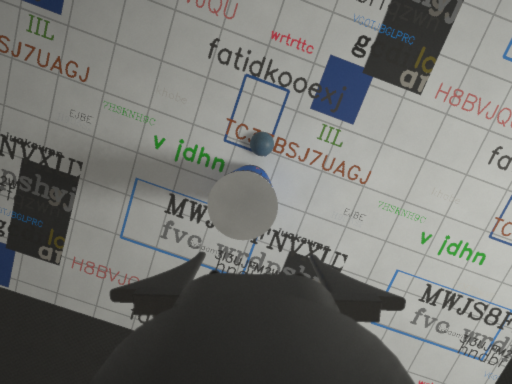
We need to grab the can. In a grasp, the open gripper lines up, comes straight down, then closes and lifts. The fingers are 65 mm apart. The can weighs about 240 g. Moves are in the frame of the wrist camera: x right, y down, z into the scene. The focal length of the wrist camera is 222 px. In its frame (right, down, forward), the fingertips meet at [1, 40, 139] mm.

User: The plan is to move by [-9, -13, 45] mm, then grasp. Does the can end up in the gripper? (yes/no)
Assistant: no

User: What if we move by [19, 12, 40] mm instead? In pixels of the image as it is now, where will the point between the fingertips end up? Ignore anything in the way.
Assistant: [280, 256]

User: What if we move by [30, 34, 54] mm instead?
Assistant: [291, 277]

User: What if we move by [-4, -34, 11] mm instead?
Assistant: [250, 200]

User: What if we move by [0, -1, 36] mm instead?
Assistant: [257, 241]
